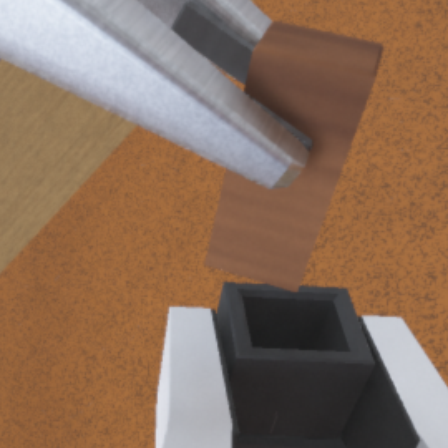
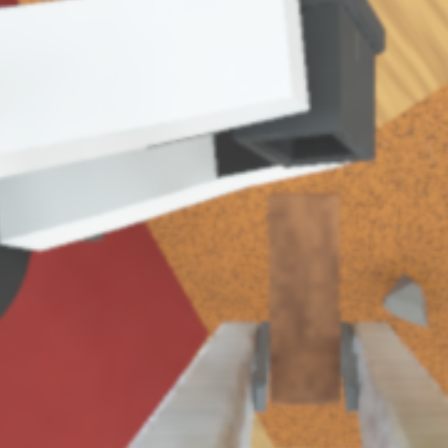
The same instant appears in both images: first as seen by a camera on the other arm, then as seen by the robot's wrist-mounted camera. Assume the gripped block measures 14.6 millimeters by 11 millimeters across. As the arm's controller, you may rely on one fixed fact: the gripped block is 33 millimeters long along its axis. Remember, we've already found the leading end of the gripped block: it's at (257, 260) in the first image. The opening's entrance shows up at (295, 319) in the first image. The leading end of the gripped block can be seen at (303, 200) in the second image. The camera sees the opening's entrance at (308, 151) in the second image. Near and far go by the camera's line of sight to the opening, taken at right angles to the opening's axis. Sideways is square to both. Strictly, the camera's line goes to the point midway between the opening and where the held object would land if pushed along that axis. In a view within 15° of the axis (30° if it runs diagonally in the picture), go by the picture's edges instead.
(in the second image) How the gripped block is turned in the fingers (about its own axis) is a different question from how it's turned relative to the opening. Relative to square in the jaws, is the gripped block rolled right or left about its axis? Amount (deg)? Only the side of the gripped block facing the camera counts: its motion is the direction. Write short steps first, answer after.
Across its leading end, its midline runs from (272, 200) to (333, 199)
Square in the fingers, that would run from (272, 200) to (333, 199)
So it's rolled about 0°
Answer: 0°
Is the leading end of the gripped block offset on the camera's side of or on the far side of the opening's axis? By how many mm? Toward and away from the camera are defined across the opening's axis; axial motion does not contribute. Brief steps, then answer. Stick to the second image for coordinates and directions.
The second image: leading end at (303, 200), opening at (308, 151)
The first image: leading end at (257, 260), opening at (295, 319)
Let g be the gap along the axis, d the offset away from the second image's camera, and s the offset to the right in the second image
s ≈ -1.0 mm
In the second image it looks 7.7 mm out along the axis: 0.97 g + 0.25 d = 7.7
In the first image it looks -8.6 mm across the axis (right is positive): 1.0 d - 0.04 s = -8.6
Solving: g = 10.2 mm, d = -8.6 mm
Answer: 8.6 mm to the camera's side
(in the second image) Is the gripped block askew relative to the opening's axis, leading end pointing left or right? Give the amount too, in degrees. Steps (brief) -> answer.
Leading end at (303, 200)
30 mm back along its center line: (305, 382)
If it were straight, that would be at (303, 382)
The difference has a component of 1.8 px right
At about 6.04 px/mm, that's 1.8 / 6.04 = 0.3 mm
Its tail end leans asin(0.3 / 30) = 1° that way, so its leading end points left
Answer: 1° left
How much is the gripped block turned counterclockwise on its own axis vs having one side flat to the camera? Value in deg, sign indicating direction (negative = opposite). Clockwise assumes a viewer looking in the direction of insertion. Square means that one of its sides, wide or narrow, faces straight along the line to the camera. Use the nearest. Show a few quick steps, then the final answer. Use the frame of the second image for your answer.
Across its leading end, its midline runs from (272, 200) to (333, 199)
Square to the camera, that would run from (272, 200) to (333, 199)
So it's rolled about 0°
Answer: 0
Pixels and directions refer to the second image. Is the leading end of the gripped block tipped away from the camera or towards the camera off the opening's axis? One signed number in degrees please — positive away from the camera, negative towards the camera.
-1
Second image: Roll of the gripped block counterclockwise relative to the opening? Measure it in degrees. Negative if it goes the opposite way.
-21
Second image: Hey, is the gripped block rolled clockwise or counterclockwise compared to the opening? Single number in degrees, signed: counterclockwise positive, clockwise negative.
-21
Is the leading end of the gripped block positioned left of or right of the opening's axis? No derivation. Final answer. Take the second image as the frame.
Left
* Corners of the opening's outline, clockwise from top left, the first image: (243, 292), (334, 296), (352, 348), (253, 343)
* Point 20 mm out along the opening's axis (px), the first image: (330, 218)
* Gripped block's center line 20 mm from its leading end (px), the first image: (291, 143)
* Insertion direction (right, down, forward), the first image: [-0.05, 0.69, 0.72]
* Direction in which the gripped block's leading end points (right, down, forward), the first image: [-0.08, 0.69, 0.72]
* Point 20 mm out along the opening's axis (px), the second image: (308, 265)
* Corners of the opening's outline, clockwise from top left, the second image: (257, 143), (328, 135), (356, 158), (291, 164)
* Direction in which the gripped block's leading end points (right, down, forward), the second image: [-0.01, -1.00, -0.04]
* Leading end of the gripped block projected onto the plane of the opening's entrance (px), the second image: (302, 137)
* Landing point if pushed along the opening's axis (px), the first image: (244, 308)
